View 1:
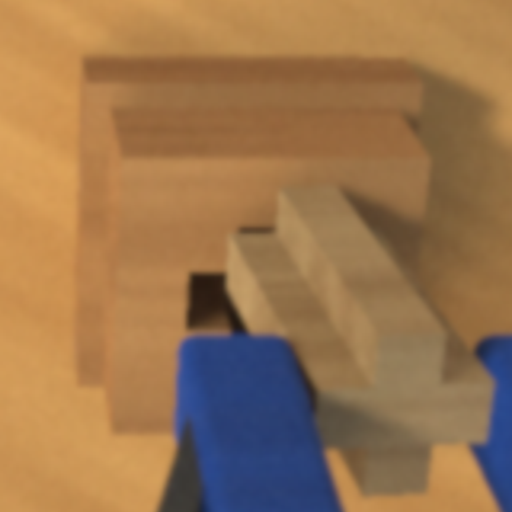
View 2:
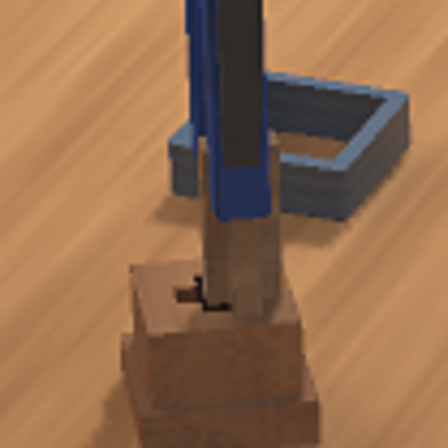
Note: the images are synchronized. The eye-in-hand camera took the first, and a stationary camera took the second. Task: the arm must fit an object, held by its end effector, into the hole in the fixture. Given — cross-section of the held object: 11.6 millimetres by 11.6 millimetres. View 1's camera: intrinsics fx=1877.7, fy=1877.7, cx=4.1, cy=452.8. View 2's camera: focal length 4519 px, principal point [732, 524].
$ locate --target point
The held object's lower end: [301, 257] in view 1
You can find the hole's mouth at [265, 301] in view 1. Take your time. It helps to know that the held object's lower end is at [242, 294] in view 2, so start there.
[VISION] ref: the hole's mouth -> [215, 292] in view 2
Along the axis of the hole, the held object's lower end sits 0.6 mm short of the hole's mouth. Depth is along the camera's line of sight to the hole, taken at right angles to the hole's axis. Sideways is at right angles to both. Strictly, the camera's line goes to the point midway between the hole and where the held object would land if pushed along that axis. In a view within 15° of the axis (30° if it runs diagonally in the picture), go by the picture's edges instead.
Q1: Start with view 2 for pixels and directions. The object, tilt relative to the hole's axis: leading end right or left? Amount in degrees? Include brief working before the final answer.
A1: Leading end at [242, 294]
10 mm back along its center line: [241, 239]
If it were straight, that would be at [240, 236]
The difference has a component of 0.6 px right
At about 6.61 px/mm, that's 0.6 / 6.61 = 0.1 mm
Its back end leans asin(0.1 / 10) = 1° that way, so its leading end points left
Final answer: left, 1°
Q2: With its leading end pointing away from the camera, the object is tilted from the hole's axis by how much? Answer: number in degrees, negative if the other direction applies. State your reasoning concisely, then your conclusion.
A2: Leading end at [242, 294]
10 mm back along its center line: [241, 239]
If it were straight, that would be at [240, 236]
The difference has a component of 2.4 px closer to the camera
At about 3.01 px/mm, that's 2.4 / 3.01 = 0.8 mm
Its back end leans asin(0.8 / 10) = 5° that way, so its leading end points farther from the camera
Final answer: 5
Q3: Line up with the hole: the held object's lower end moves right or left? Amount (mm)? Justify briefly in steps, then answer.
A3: Leading end at [242, 294], hole at [215, 292]
Gap along the axis ≈ 0.6 mm
Pushed straight in, it lands at [242, 297]
Its miss has a component of 27.5 px right
Scale that way ≈ 6.56 px/mm
Offset = 27.5 / 6.56 = 4.2 mm
Final answer: left, 4.2 mm
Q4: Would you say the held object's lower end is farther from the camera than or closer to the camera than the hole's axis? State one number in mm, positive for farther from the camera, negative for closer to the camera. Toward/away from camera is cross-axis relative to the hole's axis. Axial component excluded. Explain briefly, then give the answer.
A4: View 2: leading end at [242, 294], hole at [215, 292]
View 1: leading end at [301, 257], hole at [265, 301]
Let g be the gap along the axis, d the offset away from view 2's camera, and s the offset to the right in view 2
s ≈ 4.2 mm
In view 2 it looks -0.4 mm out along the axis: 0.88 g + 0.47 d = -0.4
In view 1 it looks 3.7 mm across the axis (right is positive): -0.88 d + 0.48 s = 3.7
Solving: g = 0.6 mm, d = -1.9 mm
Final answer: -1.9
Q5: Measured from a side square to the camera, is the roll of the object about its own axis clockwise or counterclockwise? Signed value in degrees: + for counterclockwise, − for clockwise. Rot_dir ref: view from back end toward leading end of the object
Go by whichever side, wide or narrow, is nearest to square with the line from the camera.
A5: 8
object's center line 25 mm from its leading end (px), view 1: [393, 400]
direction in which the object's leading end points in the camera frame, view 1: [-0.10, -0.46, 0.88]
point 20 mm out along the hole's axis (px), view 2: [210, 177]
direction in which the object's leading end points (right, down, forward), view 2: [-0.04, 0.81, 0.58]
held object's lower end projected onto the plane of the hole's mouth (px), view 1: [300, 254]
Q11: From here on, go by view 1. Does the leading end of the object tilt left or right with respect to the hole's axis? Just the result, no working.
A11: left
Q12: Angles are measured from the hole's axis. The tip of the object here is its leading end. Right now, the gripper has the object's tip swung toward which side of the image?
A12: Left
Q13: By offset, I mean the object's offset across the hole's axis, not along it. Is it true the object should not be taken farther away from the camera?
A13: No
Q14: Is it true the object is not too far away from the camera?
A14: Yes
